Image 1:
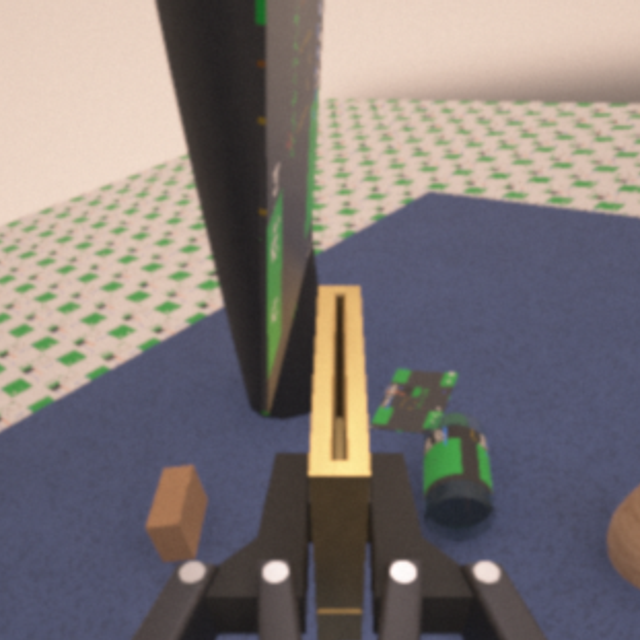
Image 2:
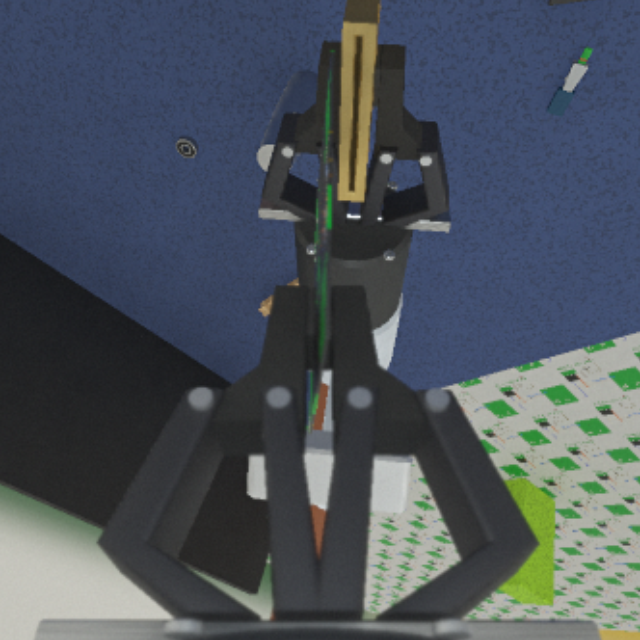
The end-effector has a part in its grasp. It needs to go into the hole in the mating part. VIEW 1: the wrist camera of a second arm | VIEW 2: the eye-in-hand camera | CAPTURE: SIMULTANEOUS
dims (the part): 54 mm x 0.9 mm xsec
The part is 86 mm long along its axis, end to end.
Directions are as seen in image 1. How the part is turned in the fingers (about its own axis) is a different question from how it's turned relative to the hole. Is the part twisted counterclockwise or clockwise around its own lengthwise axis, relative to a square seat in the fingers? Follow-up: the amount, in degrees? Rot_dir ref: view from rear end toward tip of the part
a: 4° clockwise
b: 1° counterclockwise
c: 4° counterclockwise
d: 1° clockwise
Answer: a
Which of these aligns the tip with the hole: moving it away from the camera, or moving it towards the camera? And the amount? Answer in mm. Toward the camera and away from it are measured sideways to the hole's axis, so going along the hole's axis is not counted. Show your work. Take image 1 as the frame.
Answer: Image 1: tip at (291, 315), hole at (339, 361)
Image 2: tip at (324, 134), hole at (354, 125)
Let g be the gap along the axis, d the offset away from image 1's camera, and s the offset to the right in image 1
s ≈ -8.7 mm
In image 1 it looks 8.2 mm out along the axis: 0.84 g + 0.54 d + 0.02 s = 8.2
In image 2 it looks 3.5 mm out along the axis: 0.58 g - 0.81 d - 0.09 s = 3.5
Solving: g = 8.3 mm, d = 2.6 mm
So: Towards, 2.6 mm
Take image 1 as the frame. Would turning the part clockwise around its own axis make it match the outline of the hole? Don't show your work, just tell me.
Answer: No
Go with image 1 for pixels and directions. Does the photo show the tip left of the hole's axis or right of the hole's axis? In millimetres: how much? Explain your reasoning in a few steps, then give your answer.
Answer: Tip at (291, 315), hole at (339, 361)
Gap along the axis ≈ 8.3 mm
Pushed straight in, it lands at (293, 355)
Its miss has a component of 45.8 px left
Scale that way ≈ 5.29 px/mm
Offset = 45.8 / 5.29 = 8.7 mm
So: Left, 8.7 mm
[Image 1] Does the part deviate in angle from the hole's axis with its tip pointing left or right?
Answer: Left
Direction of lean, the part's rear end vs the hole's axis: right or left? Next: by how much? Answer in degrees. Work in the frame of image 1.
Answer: Right, 5°
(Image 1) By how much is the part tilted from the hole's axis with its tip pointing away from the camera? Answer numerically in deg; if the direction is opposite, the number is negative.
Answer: 5
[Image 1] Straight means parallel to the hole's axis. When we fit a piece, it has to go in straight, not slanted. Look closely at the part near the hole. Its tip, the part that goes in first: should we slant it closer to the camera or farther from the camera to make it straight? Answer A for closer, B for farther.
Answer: A
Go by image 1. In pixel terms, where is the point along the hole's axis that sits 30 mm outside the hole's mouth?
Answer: (339, 191)
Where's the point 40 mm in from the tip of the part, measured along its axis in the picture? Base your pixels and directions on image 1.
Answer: (298, 45)
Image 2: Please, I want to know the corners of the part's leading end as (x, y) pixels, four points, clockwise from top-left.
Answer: (330, 55), (333, 55), (319, 194), (317, 193)
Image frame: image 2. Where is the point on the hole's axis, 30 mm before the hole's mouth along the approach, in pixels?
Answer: (346, 189)
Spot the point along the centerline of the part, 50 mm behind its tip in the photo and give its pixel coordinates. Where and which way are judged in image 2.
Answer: (320, 267)
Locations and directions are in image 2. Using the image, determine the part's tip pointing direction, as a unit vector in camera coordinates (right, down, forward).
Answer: [0.02, -0.87, 0.49]
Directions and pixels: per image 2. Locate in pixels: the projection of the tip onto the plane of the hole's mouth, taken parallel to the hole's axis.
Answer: (327, 117)
